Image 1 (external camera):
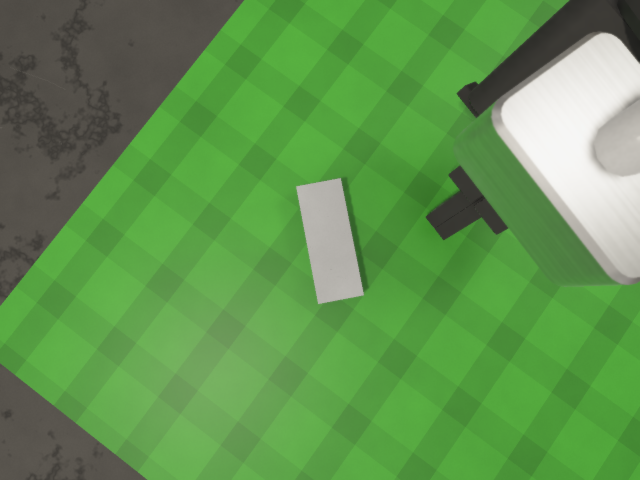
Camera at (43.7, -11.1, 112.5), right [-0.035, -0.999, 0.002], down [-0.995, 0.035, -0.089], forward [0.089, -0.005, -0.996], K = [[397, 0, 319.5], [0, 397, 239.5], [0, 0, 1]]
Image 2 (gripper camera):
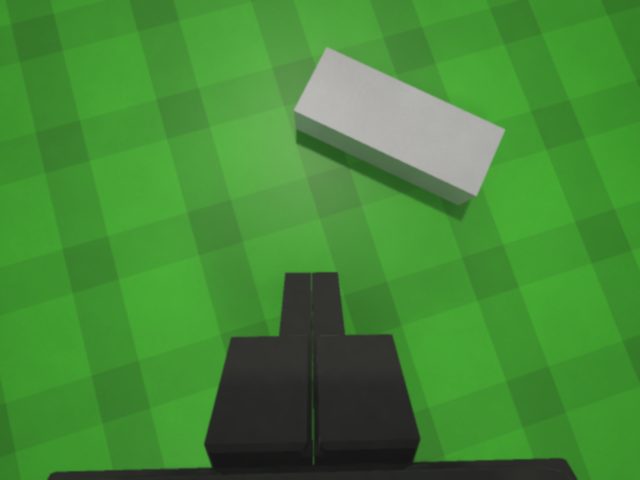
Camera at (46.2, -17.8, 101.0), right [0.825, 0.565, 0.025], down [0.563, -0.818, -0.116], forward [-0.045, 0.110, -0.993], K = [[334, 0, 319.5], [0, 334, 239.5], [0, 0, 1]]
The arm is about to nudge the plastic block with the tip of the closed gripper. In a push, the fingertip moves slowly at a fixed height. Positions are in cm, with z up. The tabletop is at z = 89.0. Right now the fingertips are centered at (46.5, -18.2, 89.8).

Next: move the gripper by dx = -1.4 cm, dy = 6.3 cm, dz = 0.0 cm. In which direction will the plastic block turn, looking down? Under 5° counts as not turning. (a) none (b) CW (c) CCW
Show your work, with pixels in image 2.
The push goes from (311, 294) to (379, 122).
In image 2, it goes mostly up.
The center of mass is at (395, 129).
The push's line passes left of the center of mass.
Pushing up, left of the center of mass, turns it clockwise.
Answer: b

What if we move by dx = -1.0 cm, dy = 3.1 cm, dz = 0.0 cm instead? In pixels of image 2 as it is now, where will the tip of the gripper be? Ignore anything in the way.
(340, 202)

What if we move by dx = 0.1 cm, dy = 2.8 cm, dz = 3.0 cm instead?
(376, 208)
